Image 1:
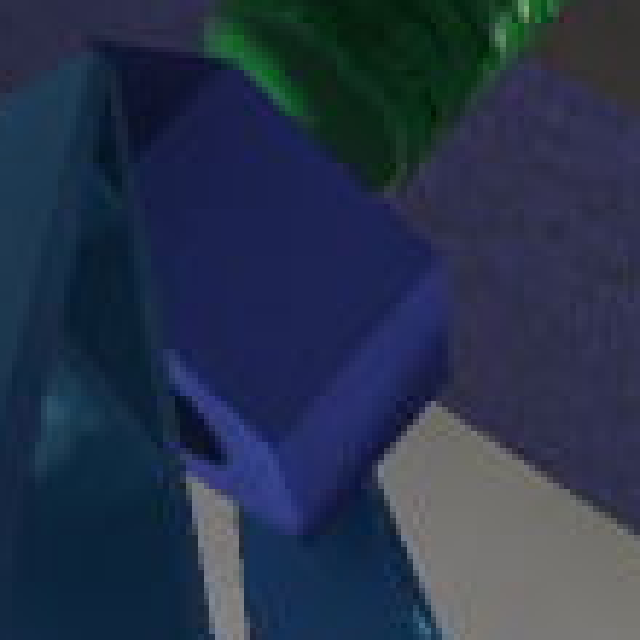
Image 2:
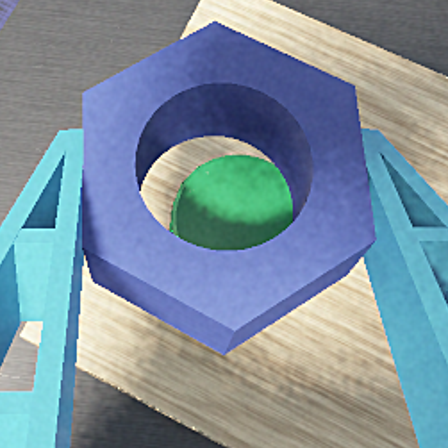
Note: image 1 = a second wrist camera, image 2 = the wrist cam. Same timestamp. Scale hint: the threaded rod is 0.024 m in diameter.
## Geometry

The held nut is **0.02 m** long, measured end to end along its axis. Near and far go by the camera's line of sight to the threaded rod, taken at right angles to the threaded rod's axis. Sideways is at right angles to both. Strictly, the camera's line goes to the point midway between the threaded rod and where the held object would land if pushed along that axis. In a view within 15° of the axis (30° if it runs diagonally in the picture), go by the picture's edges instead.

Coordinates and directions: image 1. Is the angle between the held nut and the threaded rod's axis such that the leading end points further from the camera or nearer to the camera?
Nearer
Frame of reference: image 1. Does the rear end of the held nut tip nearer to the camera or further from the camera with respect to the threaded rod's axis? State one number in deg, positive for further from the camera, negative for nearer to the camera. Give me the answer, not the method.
2
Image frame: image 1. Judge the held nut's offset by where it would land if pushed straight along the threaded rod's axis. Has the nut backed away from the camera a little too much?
Yes
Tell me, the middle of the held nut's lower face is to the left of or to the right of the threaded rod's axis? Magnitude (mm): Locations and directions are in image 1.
Right, 4.2 mm
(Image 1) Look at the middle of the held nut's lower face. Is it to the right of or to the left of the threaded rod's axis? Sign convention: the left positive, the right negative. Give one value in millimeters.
-4.2
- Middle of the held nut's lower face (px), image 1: [270, 203]
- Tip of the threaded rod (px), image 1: [297, 105]
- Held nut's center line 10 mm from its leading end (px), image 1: [198, 282]
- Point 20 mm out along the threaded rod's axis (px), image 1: [154, 259]
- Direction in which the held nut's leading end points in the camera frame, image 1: [0.68, -0.68, 0.27]
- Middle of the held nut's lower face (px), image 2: [215, 208]
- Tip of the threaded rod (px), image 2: [241, 219]
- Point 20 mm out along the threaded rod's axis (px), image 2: [256, 185]
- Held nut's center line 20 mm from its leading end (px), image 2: [223, 164]
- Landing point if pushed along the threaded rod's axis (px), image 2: [211, 220]
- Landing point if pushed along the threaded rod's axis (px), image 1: [324, 144]
